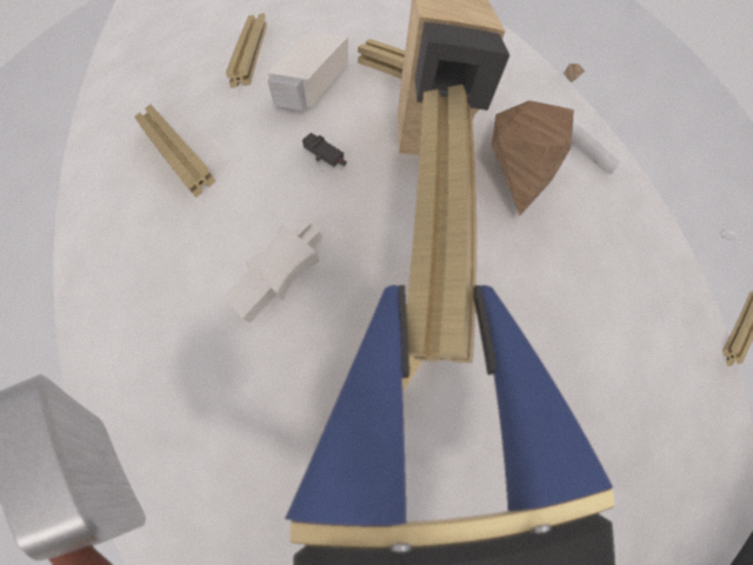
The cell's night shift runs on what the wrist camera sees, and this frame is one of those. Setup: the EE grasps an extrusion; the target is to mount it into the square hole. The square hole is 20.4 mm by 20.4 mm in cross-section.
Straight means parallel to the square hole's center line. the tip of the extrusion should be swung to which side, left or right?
left

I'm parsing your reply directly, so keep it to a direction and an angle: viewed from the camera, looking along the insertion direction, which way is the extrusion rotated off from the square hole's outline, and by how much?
counterclockwise 28°

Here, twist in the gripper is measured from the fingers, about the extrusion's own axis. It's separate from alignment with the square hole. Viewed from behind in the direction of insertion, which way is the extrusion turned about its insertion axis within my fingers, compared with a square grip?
Anticlockwise

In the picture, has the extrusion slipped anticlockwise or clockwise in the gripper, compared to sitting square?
anticlockwise

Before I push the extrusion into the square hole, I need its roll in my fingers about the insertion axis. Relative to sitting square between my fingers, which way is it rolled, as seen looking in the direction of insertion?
Counterclockwise

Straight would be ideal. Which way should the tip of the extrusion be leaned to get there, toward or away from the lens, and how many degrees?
Toward the lens, 2°

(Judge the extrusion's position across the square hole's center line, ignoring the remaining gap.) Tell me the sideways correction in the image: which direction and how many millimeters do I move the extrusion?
Right, 6 mm

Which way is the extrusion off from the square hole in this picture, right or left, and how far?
Left, 6 mm

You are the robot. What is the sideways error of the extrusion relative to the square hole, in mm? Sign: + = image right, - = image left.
-6 mm

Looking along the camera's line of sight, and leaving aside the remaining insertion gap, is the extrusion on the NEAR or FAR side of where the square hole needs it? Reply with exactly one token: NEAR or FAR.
FAR
